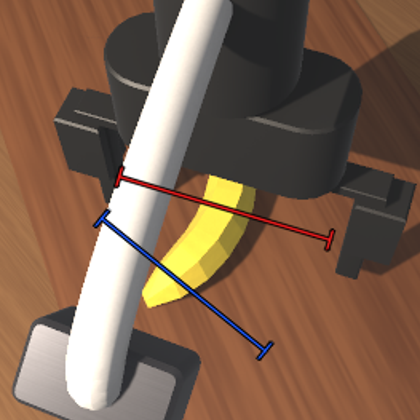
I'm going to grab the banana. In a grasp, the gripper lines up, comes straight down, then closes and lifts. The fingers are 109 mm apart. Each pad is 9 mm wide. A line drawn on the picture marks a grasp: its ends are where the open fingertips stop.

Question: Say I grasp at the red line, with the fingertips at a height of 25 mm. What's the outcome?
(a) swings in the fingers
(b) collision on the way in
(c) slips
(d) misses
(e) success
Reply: d
